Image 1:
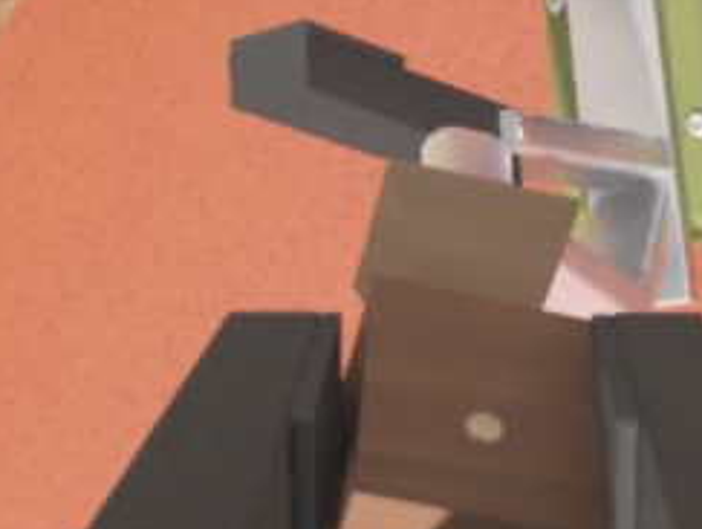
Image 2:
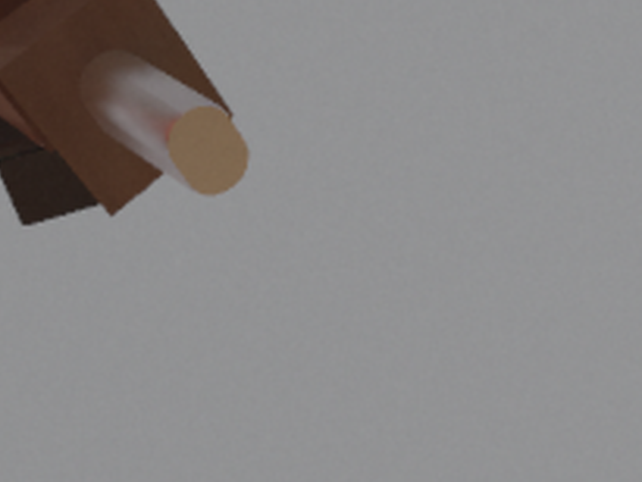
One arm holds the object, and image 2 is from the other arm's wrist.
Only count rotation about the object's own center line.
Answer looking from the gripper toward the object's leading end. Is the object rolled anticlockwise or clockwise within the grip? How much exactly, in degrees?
14 deg clockwise

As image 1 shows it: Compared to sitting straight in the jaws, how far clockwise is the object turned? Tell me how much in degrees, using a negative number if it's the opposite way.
+14

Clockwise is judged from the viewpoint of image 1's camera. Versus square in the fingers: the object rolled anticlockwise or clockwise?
clockwise
